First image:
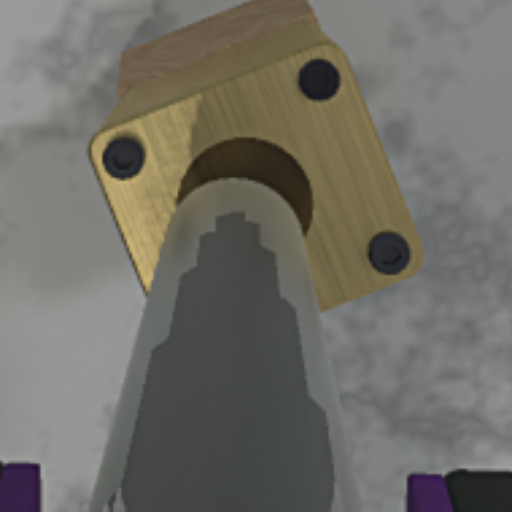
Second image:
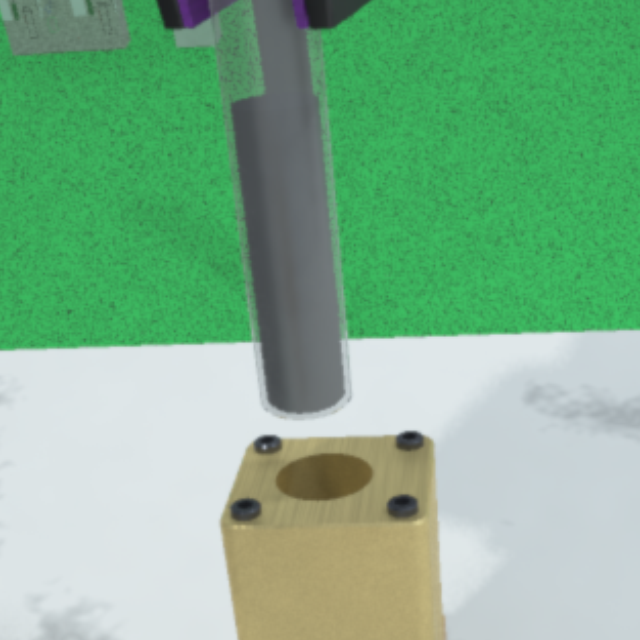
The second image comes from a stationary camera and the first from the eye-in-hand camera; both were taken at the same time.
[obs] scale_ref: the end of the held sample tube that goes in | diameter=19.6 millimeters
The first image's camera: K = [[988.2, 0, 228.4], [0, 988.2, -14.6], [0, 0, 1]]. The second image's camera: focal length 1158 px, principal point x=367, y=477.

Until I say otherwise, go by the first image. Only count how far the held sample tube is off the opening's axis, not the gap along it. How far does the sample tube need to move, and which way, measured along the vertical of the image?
1.1 mm toward the top

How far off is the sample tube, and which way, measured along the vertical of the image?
1.1 mm toward the bottom

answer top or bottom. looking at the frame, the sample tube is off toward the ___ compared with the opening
bottom

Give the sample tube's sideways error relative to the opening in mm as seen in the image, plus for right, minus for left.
-1.7 mm

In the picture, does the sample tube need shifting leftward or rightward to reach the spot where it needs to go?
It needs shifting rightward.

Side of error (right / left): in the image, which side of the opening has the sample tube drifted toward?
Left
